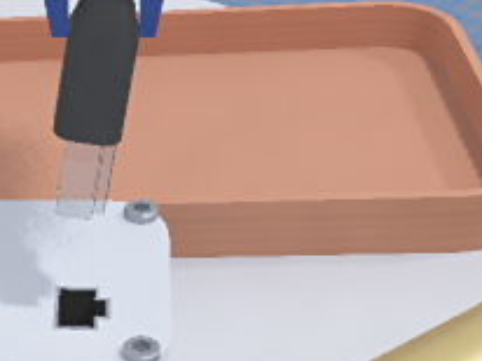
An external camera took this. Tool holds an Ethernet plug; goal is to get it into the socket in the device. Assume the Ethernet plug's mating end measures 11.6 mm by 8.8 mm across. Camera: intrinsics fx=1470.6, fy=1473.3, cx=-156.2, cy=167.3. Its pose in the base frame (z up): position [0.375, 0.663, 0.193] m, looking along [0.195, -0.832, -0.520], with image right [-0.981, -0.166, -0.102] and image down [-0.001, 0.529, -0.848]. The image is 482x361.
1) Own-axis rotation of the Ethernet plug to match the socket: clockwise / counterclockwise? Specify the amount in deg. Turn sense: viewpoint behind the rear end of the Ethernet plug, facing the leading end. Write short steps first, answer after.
Across its leading end, its midline runs from (49, 202) to (98, 209)
Matched to the socket, that would run from (49, 202) to (98, 209)
So it's rolled about 0°
So: 0°
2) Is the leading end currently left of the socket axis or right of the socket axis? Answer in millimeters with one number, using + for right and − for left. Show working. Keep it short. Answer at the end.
Leading end at (73, 205), socket at (76, 308)
Gap along the axis ≈ 23.3 mm
Pushed straight in, it lands at (76, 307)
Its miss has a component of 0.0 px right
Scale that way ≈ 5.3 px/mm
Offset = 0.0 / 5.3 = 0.0 mm
So: 0.0
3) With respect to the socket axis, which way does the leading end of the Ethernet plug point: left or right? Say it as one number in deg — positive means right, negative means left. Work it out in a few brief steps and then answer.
Leading end at (73, 205)
30 mm back along its center line: (100, 50)
If it were straight, that would be at (70, 59)
The difference has a component of 30.4 px right
At about 5.84 px/mm, that's 30.4 / 5.84 = 5.2 mm
Its rear end leans asin(5.2 / 30) = 10° that way, so its leading end points left
So: -10
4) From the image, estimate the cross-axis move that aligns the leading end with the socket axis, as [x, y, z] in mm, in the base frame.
[0.0, 0.1, 0.0]
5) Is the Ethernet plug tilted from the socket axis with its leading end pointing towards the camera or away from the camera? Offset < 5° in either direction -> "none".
Towards
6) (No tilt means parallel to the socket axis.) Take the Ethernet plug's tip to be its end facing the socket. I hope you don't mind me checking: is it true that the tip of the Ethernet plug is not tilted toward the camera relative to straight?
No
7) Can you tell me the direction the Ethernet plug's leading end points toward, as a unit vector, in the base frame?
[0.17, 0.17, -0.97]
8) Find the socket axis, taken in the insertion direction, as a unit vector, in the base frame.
[0.00, 0.00, -1.00]
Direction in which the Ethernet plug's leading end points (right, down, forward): [-0.09, 0.92, 0.39]
